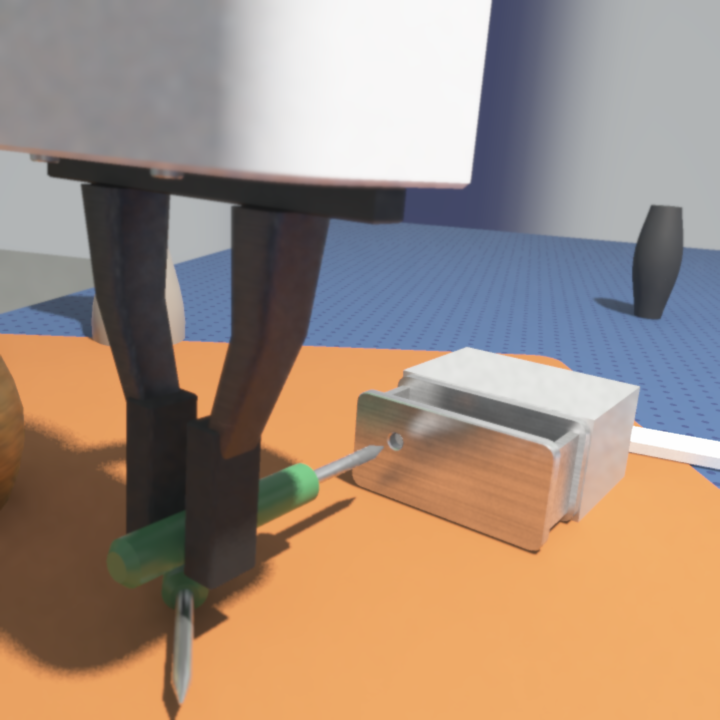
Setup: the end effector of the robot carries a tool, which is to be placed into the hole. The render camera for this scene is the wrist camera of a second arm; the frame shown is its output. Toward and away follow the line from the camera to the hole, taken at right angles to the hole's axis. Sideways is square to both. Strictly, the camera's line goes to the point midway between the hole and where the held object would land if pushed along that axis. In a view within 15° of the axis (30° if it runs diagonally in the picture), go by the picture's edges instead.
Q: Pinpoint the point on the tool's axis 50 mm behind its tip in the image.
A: (265, 500)
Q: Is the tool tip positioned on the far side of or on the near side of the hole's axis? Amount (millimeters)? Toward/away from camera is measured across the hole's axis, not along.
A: Near side, 0.7 mm
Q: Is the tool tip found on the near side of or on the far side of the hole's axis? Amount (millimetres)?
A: Near side, 0.7 mm
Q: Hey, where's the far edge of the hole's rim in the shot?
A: (389, 444)
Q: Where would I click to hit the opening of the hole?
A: (395, 441)
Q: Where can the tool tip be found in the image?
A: (383, 446)
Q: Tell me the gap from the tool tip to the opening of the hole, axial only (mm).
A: 7.4 mm
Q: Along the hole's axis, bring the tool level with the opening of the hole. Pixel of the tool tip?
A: (396, 440)
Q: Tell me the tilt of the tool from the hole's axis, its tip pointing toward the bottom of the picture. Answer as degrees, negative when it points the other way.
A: 1.2
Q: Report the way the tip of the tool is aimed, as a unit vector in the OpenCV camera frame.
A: [0.60, -0.16, 0.78]
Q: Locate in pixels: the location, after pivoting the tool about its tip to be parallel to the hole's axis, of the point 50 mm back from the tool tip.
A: (267, 504)
